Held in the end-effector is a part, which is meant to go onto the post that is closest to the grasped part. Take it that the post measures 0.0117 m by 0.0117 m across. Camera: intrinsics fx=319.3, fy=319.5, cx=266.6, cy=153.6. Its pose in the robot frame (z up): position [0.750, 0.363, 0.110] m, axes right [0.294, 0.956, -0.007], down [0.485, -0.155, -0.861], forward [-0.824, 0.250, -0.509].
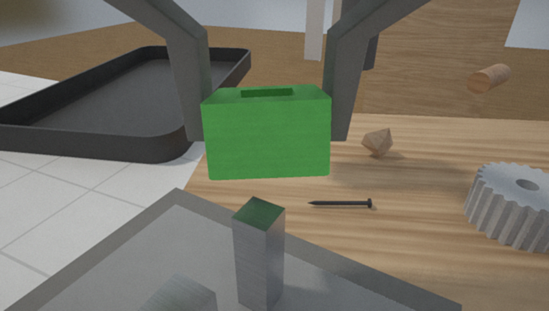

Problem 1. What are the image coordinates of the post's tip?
(258, 212)

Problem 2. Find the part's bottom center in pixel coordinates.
(269, 158)

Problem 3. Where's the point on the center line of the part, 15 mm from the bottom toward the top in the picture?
(266, 106)

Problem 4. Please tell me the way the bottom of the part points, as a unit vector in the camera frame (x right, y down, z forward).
[0.05, 0.95, 0.32]

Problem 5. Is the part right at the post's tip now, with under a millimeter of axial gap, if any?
No

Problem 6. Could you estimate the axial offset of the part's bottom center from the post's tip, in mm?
15 mm

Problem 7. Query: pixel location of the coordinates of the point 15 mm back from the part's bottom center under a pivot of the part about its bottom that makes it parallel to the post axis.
(268, 109)

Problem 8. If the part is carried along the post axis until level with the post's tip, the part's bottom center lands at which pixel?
(269, 200)

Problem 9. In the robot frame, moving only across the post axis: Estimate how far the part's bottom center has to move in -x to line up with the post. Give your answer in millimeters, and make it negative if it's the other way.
-4

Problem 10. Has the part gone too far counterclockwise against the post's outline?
Yes

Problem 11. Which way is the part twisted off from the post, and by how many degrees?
Counterclockwise, 30.7°

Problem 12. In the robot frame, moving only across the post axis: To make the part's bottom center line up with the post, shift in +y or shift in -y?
-y

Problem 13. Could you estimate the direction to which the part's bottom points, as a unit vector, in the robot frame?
[0.21, -0.02, -0.98]

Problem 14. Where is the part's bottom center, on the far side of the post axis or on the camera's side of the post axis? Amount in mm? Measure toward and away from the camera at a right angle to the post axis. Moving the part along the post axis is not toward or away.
Far side, 6 mm

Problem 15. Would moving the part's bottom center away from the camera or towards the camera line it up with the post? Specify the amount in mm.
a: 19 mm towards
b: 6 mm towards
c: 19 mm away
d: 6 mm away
b

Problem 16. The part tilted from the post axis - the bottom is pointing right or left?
Right

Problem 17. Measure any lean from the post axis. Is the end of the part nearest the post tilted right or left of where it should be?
right

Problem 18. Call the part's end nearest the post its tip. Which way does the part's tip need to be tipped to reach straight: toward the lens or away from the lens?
Away from the lens, by 11.9°.

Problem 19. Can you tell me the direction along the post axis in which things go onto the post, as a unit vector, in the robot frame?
[0.00, 0.00, -1.00]

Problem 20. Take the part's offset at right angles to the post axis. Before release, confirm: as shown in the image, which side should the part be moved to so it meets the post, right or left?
Left
